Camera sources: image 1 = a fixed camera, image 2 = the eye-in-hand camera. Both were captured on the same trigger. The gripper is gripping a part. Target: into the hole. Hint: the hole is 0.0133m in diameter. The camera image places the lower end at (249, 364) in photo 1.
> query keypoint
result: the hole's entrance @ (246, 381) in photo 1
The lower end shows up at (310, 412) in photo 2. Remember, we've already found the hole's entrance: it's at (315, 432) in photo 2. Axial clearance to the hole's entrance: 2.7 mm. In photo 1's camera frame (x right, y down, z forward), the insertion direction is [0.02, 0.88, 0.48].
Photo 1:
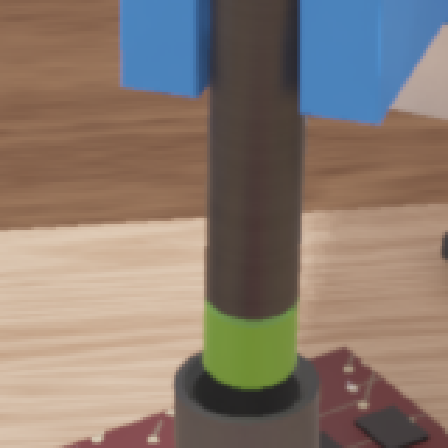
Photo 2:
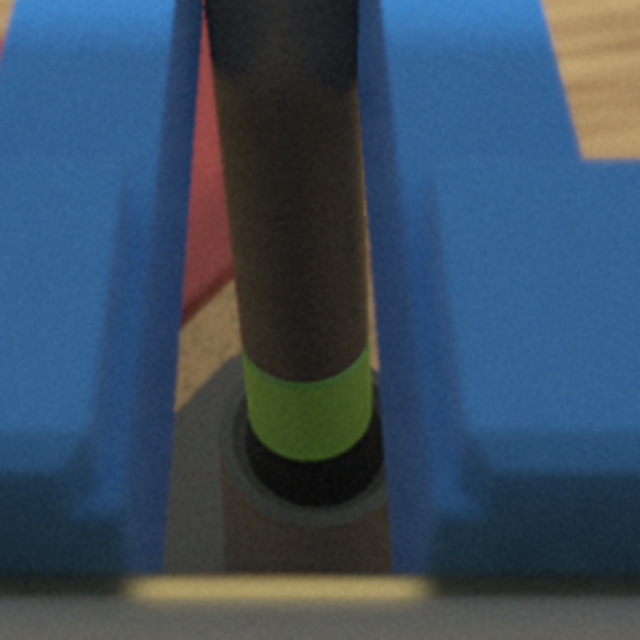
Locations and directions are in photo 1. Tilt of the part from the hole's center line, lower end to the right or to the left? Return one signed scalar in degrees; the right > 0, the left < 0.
-2
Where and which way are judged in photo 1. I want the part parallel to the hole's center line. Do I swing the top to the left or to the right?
left
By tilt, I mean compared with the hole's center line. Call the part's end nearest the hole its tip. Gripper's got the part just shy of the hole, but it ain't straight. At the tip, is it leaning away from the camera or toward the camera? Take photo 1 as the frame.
Away
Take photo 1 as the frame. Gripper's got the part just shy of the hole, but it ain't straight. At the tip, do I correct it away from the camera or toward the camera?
Toward
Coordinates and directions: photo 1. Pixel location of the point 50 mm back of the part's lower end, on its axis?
(261, 13)
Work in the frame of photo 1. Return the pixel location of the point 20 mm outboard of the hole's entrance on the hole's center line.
(245, 241)
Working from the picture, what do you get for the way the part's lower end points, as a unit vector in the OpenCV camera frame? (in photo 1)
[-0.02, 0.83, 0.55]
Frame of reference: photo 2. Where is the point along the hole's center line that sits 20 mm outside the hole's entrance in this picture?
(319, 294)
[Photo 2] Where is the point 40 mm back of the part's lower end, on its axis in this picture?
(285, 69)
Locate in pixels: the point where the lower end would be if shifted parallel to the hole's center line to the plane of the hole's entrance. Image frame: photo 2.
(310, 429)
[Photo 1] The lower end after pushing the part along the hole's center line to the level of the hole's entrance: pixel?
(249, 383)
